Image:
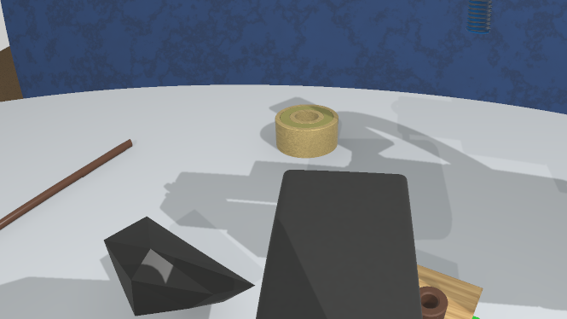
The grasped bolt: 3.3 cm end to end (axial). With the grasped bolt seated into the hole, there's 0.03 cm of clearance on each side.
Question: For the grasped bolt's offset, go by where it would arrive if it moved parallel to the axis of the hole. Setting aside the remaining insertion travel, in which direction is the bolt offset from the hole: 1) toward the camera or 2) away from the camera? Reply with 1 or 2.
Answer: 2
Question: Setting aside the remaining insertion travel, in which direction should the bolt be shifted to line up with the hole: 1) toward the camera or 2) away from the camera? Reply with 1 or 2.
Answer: 1
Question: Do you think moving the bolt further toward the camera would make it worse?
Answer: No
